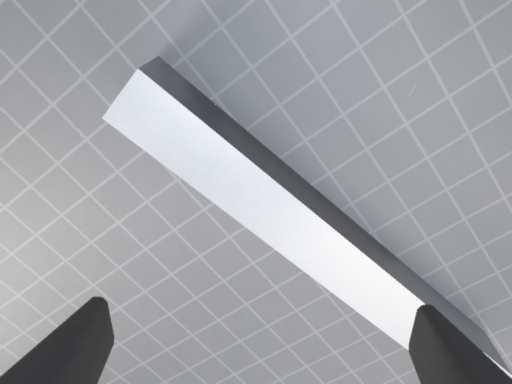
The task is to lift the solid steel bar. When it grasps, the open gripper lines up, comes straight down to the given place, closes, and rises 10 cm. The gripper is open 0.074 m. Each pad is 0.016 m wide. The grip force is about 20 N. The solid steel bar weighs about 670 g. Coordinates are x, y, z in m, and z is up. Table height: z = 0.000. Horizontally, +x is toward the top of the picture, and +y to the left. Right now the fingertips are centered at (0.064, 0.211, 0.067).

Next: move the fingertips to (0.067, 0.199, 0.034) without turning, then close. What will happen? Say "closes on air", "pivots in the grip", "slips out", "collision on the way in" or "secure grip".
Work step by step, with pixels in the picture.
Open fingertips: (184, 238) and (420, 243)
Their height above the table: 0.034 m
Way in: clear.
Between the pads: nothing. They close 0.009 m short of it.
Answer: closes on air

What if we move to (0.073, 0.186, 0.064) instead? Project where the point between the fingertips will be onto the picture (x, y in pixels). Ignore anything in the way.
(365, 291)

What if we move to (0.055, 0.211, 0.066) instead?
(258, 345)

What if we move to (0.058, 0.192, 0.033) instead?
(320, 262)

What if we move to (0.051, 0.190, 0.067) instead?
(339, 362)

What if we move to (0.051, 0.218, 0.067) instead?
(232, 360)

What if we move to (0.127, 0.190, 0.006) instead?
(332, 28)
